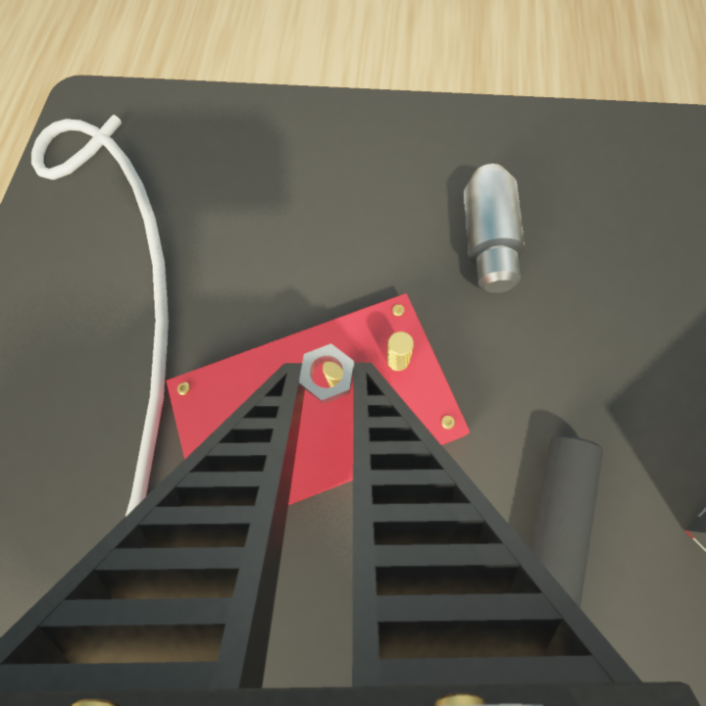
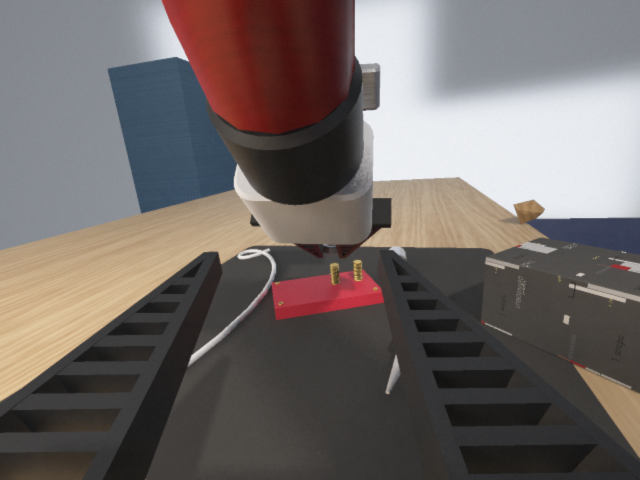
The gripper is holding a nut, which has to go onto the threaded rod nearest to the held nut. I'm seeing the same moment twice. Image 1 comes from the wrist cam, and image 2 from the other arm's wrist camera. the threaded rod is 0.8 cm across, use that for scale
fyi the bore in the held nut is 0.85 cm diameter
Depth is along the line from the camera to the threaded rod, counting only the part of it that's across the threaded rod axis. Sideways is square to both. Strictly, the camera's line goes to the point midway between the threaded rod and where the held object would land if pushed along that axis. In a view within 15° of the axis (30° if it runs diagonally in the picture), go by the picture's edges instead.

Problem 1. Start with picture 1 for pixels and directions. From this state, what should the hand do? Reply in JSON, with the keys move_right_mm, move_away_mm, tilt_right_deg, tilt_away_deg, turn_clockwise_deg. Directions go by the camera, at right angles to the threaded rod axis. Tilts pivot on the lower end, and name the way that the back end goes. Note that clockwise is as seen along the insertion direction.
{"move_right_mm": 2.9, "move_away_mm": 6.4, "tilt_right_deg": -2, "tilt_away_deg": 3, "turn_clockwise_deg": 0}
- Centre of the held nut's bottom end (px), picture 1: (328, 377)
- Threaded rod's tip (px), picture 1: (335, 367)
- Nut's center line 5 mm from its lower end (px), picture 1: (326, 373)
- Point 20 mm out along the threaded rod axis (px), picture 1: (328, 345)
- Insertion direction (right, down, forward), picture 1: [0.04, 0.31, 0.95]
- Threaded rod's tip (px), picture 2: (334, 264)
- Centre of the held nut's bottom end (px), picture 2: (331, 251)
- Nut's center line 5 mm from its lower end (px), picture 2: (331, 246)
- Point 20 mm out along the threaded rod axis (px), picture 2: (333, 243)
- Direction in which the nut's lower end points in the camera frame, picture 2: [0.03, 0.94, 0.33]
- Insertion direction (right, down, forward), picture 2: [0.07, 0.96, 0.28]
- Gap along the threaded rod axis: 14 mm
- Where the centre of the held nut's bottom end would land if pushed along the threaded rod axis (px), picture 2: (332, 267)
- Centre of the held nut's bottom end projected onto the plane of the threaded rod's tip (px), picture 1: (333, 389)
